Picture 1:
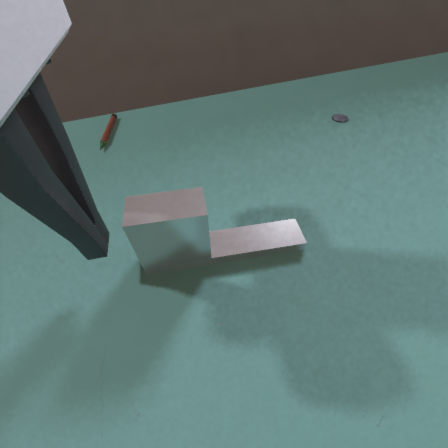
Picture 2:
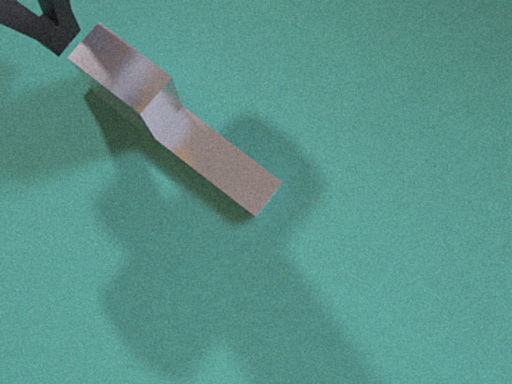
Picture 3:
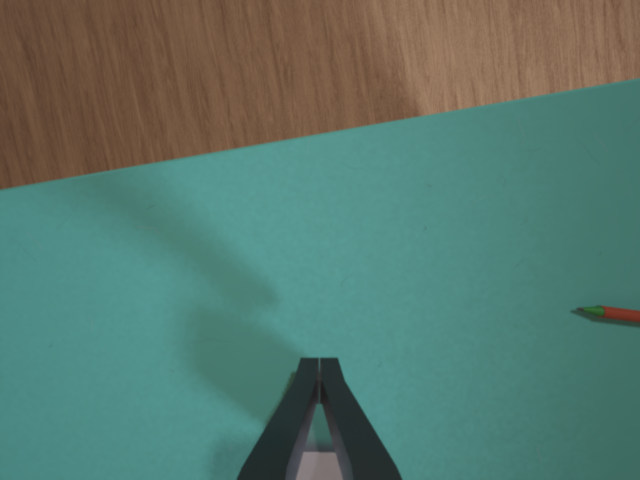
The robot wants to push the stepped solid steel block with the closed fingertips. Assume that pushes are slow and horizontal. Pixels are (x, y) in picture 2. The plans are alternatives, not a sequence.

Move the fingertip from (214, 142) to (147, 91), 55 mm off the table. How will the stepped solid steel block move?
It slides along with almost no turn.

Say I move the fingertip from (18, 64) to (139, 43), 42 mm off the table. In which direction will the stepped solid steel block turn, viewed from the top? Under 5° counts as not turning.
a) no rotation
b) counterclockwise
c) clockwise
c

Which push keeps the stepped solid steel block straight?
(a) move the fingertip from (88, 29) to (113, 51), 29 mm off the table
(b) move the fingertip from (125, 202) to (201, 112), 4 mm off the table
(a)
